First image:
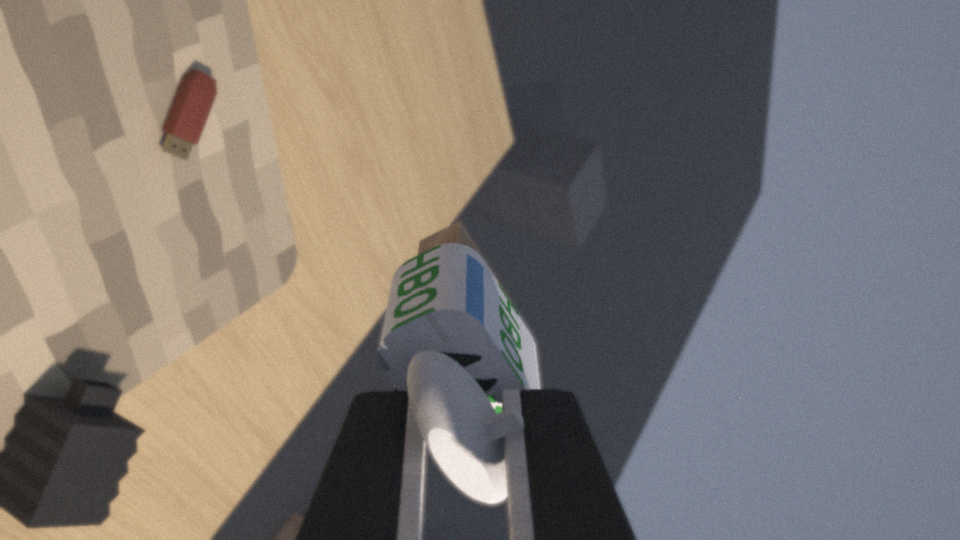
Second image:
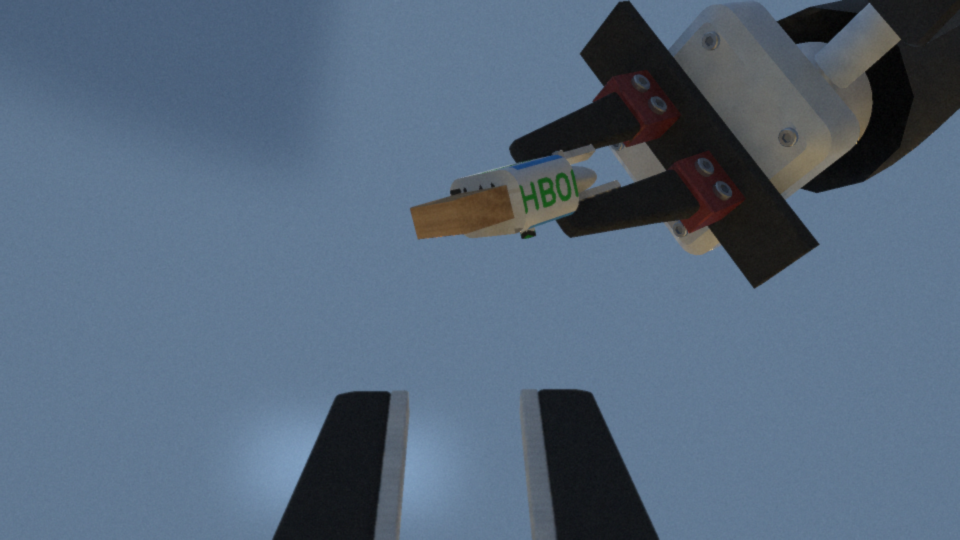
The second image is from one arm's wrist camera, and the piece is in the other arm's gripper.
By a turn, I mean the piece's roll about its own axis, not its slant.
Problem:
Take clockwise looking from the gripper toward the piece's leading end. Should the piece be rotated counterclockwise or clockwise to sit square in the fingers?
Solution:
Clockwise
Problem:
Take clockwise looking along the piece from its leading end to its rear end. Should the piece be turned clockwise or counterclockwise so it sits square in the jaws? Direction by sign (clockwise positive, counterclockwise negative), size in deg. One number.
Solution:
-29.3
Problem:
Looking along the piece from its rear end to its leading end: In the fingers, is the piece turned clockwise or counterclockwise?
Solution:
Counterclockwise
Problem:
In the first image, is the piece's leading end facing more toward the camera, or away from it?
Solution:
Away
